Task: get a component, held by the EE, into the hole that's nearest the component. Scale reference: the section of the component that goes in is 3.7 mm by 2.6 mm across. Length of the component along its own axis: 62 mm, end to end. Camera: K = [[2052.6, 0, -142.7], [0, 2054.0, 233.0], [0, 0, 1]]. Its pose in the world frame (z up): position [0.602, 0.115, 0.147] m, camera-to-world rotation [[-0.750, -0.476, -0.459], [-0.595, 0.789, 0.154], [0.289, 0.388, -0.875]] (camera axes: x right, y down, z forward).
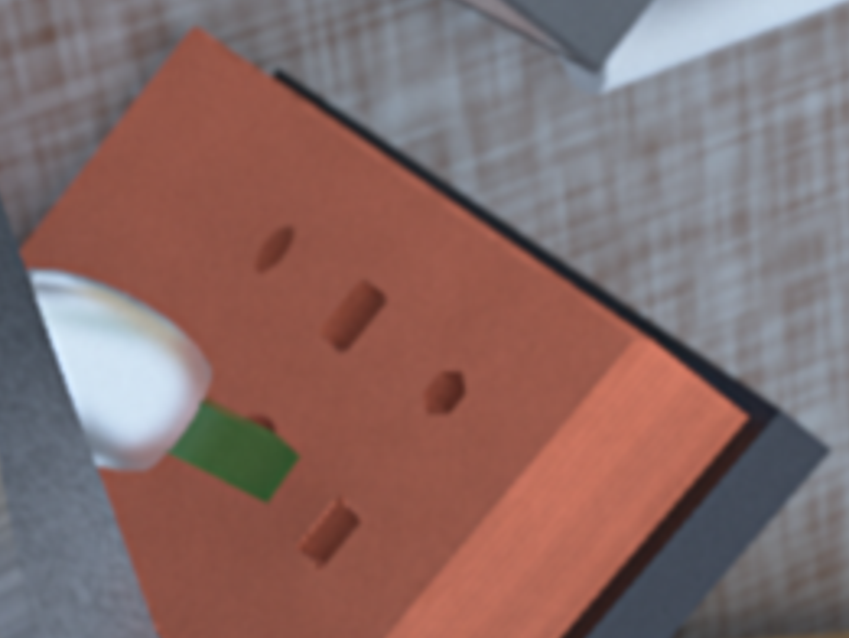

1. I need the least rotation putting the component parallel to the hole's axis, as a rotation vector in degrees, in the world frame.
[0, 0, -4]
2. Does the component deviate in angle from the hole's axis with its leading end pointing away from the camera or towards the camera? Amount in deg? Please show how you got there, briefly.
If it were straight, the component would be seen about 50° from end-on
It's seen about 50° from end-on
Its back end leans 50 - 50 = 0°
So: 0°
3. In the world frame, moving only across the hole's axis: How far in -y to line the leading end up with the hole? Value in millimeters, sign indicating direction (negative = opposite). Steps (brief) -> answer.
Move down in the image ≈ 1.5 mm, along [0.00, 0.99, 0.17]
Move away from the camera ≈ -3.2 mm, along [0.00, 0.17, -0.99]
y: 1.5 × 0.99 + -3.2 × 0.17 = 0.9 mm
So: -0.9
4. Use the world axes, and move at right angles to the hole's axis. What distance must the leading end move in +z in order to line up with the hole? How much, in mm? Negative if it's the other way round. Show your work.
Move down in the image ≈ 1.5 mm, along [0.00, 0.99, 0.17]
Move away from the camera ≈ -3.2 mm, along [0.00, 0.17, -0.99]
z: 1.5 × 0.17 + -3.2 × -0.99 = 3.4 mm
So: 3.4
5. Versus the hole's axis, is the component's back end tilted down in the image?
Yes
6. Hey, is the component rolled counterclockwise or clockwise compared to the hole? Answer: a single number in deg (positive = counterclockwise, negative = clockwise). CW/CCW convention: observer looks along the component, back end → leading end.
1
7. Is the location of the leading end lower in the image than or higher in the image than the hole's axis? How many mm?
1.5 mm higher
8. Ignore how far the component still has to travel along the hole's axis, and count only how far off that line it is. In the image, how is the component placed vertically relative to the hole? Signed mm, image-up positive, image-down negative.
+1.5 mm
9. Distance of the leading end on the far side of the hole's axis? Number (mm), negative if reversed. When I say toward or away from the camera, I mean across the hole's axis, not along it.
3.2
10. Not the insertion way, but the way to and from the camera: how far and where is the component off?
3.2 mm too far from the camera
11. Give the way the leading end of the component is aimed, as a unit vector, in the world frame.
[-1.00, -0.07, 0.00]
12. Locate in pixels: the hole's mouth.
(329, 533)
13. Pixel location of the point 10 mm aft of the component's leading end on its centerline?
(159, 410)
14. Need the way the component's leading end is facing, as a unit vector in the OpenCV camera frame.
[0.79, 0.42, 0.45]
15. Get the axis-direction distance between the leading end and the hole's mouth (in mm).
3.6
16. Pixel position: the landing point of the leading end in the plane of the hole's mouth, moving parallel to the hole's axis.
(312, 494)
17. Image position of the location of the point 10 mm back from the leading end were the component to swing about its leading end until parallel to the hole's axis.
(166, 400)
